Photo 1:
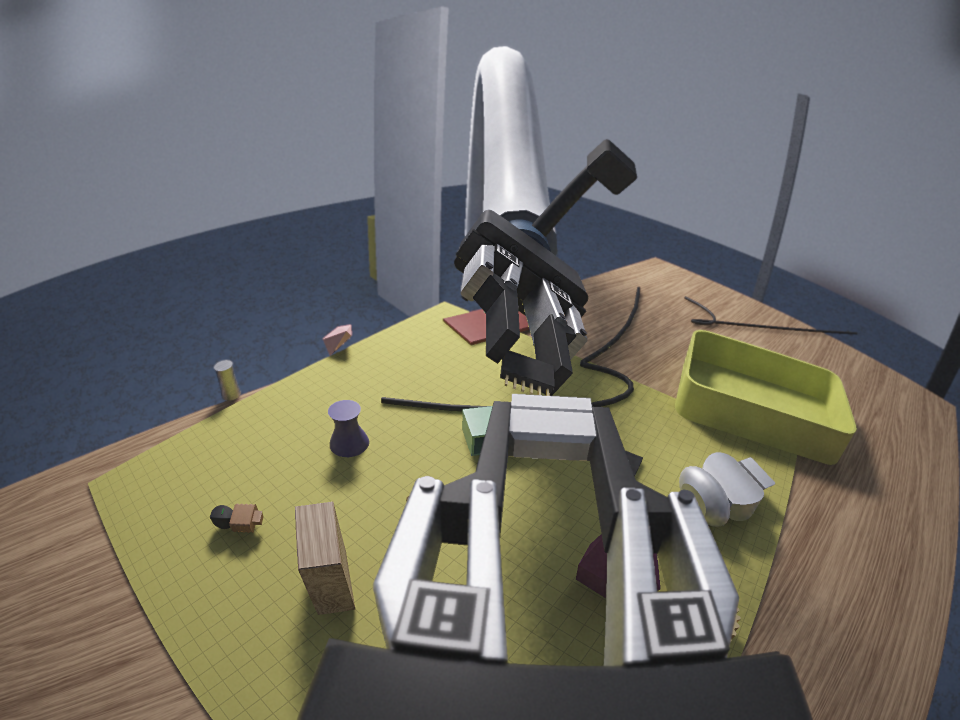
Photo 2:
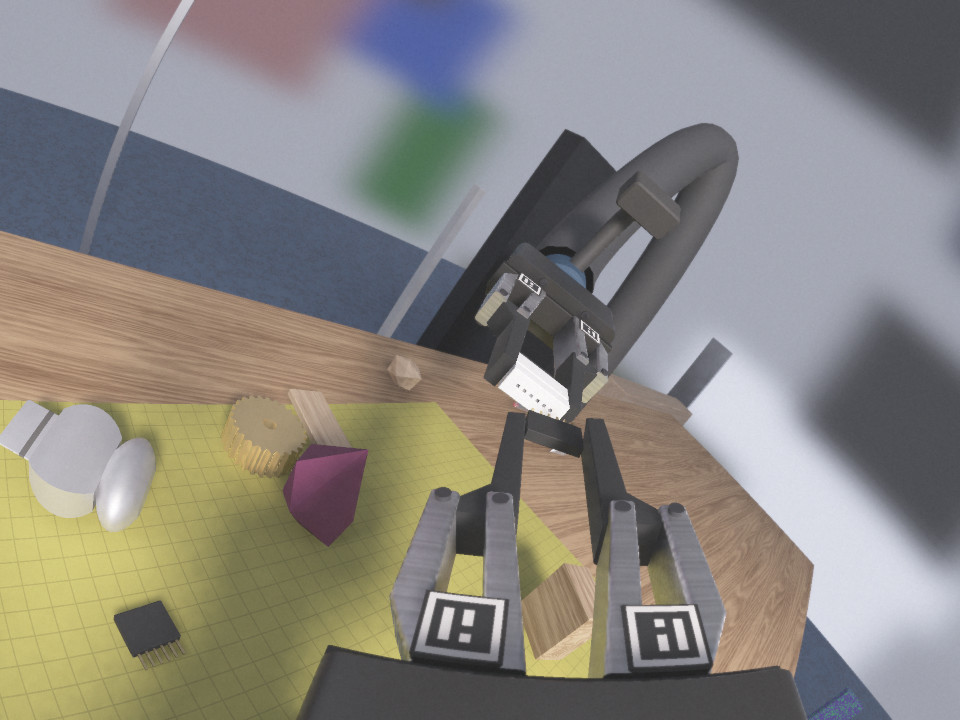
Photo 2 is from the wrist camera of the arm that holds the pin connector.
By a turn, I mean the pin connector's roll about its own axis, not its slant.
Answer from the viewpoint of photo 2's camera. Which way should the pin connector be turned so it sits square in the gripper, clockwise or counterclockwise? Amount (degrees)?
16° counterclockwise
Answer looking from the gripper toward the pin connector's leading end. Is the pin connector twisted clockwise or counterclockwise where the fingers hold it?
Clockwise
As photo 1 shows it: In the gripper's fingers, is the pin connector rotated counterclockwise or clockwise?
Counterclockwise
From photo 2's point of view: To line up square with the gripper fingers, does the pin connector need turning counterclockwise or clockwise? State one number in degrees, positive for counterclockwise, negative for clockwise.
16
